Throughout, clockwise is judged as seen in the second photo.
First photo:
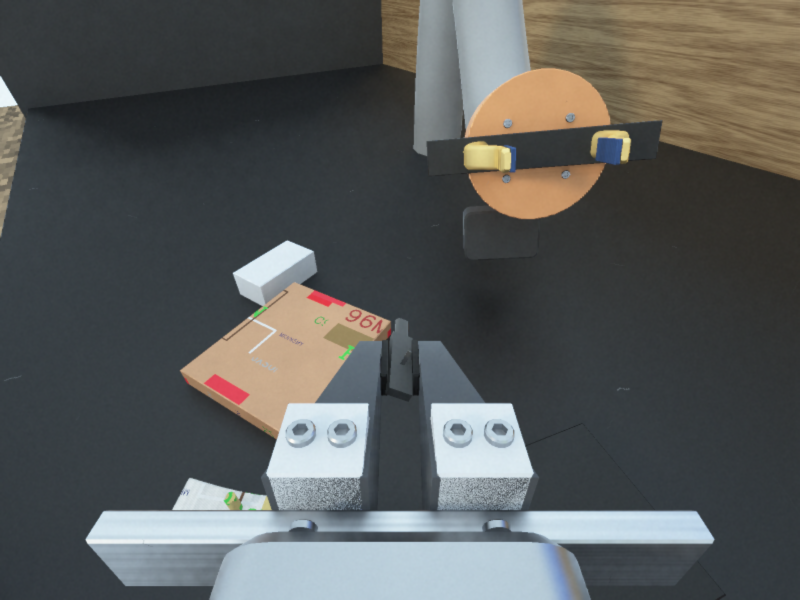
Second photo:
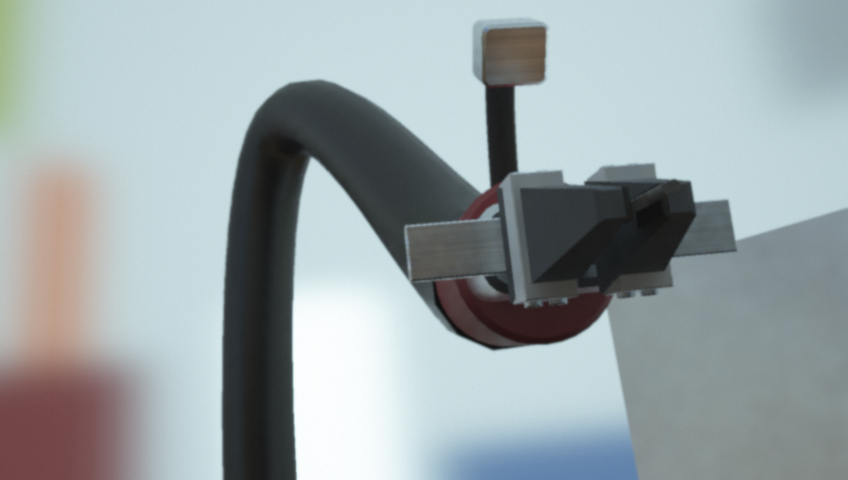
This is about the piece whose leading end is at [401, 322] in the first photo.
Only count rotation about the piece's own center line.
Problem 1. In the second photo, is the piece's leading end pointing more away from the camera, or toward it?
toward

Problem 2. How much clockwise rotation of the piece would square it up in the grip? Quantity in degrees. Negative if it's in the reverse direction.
+24

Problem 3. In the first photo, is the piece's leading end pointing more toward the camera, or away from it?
away
